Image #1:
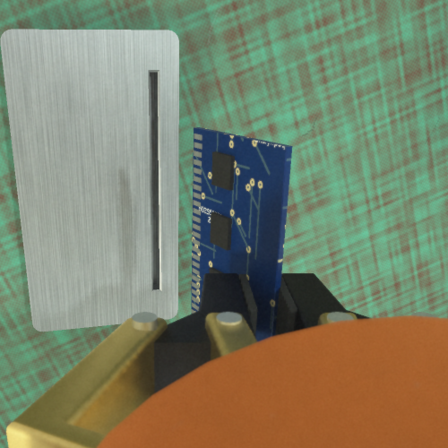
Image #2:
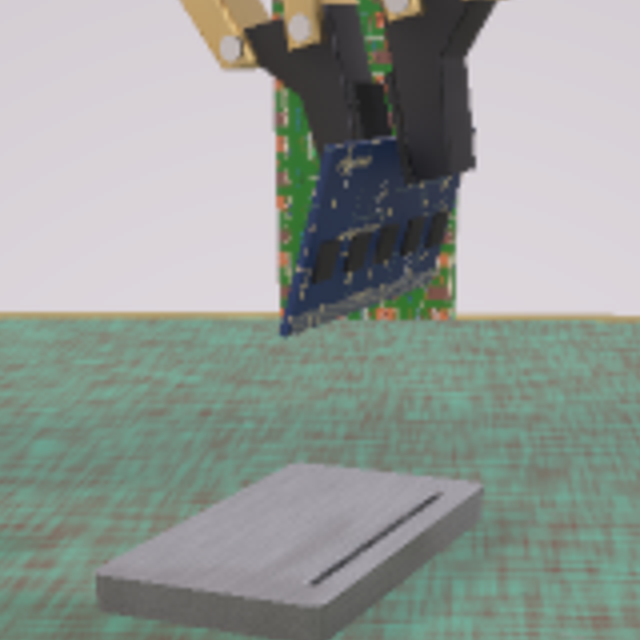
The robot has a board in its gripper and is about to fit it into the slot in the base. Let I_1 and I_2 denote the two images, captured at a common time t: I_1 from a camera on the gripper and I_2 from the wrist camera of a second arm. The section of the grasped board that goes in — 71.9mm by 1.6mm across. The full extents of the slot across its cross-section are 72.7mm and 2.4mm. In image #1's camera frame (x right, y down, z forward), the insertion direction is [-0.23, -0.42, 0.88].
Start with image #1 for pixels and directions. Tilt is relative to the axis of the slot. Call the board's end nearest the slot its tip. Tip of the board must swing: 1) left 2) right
2
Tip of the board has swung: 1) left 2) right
1
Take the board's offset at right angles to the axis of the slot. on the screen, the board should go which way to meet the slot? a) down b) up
b
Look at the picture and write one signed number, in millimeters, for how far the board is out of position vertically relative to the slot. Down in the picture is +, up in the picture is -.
+9.8 mm
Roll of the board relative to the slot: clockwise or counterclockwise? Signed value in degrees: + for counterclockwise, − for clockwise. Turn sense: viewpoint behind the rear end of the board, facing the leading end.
0
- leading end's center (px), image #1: x=193, y=268
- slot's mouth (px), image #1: x=155, y=189
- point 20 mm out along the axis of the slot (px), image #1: x=168, y=204
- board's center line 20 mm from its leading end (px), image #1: x=238, y=294
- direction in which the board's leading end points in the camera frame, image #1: [-0.50, -0.37, 0.78]
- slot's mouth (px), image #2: x=380, y=533
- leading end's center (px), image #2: x=361, y=307
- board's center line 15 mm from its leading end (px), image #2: x=382, y=234
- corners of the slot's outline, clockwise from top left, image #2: x=306, y=581, x=434, y=491, x=443, y=493, x=316, y=583
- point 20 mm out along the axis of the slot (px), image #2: x=381, y=444
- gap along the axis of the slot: 50.2 mm
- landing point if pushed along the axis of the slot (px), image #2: x=362, y=546
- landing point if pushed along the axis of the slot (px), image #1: x=155, y=218
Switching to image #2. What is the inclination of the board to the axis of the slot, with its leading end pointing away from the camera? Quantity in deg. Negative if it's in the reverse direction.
7
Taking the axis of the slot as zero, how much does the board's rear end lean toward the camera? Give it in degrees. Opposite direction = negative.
7
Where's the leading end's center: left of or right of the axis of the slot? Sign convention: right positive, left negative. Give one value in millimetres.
-4.0
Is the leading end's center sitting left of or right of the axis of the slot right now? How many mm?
left, 4.0 mm
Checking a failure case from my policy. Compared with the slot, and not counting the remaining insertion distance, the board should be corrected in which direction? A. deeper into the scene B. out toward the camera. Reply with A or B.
A
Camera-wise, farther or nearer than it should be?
Nearer
